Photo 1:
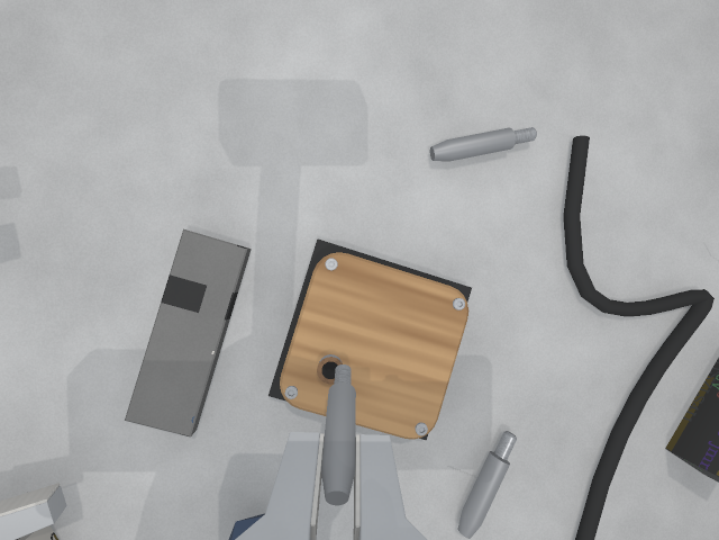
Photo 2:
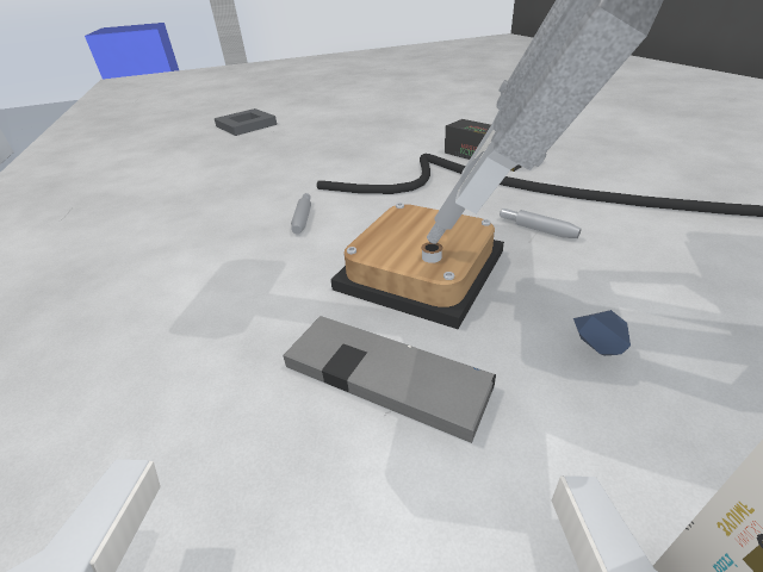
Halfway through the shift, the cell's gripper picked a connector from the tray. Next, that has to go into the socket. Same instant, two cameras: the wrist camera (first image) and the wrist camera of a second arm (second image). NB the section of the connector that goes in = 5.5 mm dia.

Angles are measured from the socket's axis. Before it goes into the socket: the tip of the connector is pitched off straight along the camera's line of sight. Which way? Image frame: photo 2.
Away from the lens

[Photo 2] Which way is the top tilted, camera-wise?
Toward the camera.
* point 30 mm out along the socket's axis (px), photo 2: [433, 183]

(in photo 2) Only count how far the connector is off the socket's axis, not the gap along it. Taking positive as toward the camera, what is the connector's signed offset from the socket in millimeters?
-4 mm
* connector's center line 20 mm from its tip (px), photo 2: [454, 206]
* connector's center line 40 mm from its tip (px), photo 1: [337, 479]
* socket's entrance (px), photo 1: [330, 370]
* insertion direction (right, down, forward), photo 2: [0.05, 0.79, 0.60]

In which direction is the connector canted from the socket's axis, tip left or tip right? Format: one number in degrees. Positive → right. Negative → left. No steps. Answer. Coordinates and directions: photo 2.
-27

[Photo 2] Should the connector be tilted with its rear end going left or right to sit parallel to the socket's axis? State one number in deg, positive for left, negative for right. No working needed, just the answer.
27
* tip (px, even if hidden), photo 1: [343, 368]
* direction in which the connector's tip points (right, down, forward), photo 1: [0.00, -0.46, 0.89]
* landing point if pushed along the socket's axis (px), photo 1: [343, 368]
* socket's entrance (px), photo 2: [431, 247]
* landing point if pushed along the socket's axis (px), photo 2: [431, 242]
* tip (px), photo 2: [431, 240]
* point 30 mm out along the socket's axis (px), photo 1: [331, 399]
